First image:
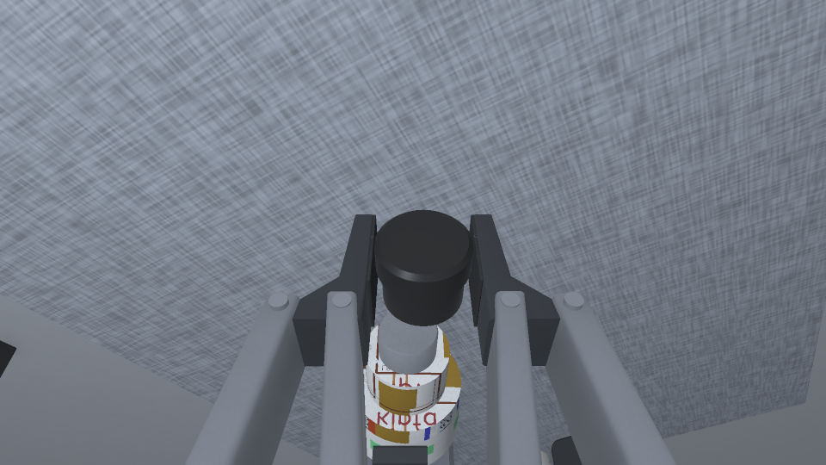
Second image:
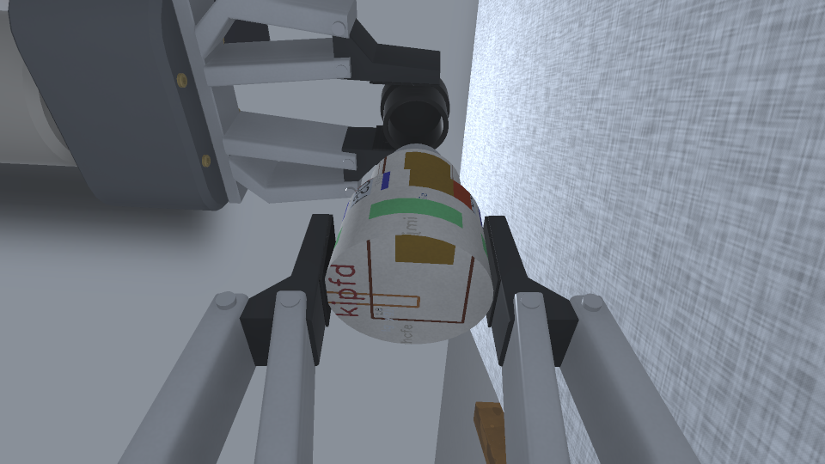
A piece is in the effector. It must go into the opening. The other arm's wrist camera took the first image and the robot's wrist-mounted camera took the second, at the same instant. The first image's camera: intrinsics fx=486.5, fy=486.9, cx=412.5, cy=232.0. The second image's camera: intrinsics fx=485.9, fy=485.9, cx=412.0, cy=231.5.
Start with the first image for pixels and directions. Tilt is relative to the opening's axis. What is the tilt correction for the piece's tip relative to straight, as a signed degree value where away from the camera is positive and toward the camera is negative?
-3.4°
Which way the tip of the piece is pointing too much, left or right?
It points too much to the right.
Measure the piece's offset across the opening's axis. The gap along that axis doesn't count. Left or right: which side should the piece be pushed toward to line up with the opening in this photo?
right
